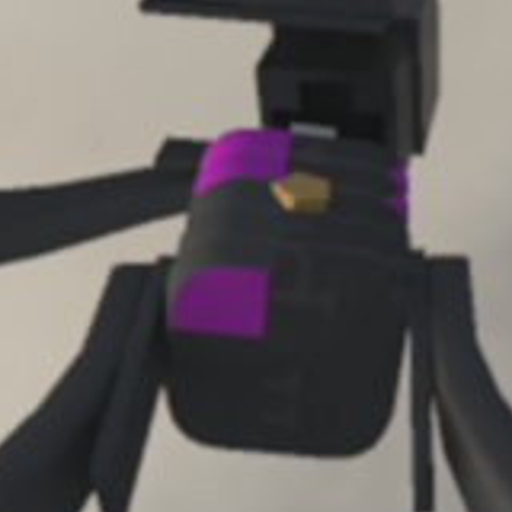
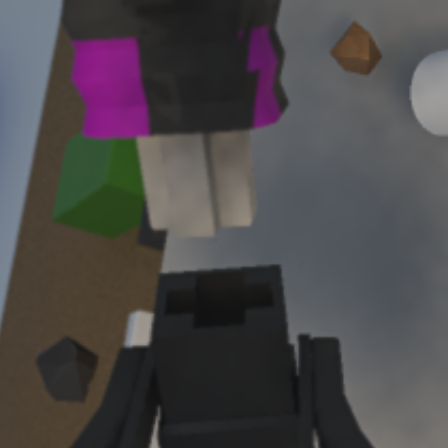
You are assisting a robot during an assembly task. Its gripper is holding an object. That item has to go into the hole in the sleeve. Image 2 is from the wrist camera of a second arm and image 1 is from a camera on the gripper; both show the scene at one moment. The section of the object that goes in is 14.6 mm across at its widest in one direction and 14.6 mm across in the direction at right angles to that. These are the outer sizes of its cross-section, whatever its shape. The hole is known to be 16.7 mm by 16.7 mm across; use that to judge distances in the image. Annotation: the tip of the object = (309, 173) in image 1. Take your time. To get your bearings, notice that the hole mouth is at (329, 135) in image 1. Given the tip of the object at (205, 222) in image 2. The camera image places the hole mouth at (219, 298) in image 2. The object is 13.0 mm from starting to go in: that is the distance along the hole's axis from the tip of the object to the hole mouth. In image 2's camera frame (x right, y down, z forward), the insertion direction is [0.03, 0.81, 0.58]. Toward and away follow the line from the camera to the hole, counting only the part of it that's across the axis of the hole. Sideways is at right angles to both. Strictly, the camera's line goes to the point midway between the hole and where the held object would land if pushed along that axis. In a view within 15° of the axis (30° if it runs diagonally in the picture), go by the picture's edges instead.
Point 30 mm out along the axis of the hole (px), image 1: (284, 242)
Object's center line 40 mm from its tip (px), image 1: (287, 341)
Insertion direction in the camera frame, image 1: [0.08, -0.57, 0.82]
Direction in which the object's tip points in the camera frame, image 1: [-0.06, -0.56, 0.83]
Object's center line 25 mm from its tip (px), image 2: (180, 36)
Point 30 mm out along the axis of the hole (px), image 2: (195, 102)
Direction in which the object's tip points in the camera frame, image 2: [0.06, 0.88, 0.47]
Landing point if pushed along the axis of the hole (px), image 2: (215, 299)
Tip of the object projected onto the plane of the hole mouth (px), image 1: (326, 131)
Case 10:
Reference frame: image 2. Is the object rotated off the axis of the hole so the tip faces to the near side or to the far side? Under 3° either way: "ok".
Near side
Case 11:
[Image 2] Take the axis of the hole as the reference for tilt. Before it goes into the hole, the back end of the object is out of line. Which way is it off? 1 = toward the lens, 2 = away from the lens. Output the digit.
2
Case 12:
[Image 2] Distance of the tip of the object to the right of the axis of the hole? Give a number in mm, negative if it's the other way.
-0.7
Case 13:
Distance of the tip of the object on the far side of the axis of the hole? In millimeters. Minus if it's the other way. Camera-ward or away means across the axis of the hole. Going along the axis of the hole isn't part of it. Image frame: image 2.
-0.2
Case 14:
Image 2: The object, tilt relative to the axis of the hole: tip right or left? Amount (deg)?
0°
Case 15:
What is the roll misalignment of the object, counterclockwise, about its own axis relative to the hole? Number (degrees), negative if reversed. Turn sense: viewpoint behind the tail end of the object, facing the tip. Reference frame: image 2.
-9
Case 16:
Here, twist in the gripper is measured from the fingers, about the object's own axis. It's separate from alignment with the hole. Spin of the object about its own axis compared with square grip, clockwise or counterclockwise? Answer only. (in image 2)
Clockwise
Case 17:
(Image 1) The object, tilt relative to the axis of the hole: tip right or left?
Left
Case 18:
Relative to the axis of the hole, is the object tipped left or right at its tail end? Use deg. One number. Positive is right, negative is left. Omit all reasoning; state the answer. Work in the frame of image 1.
7
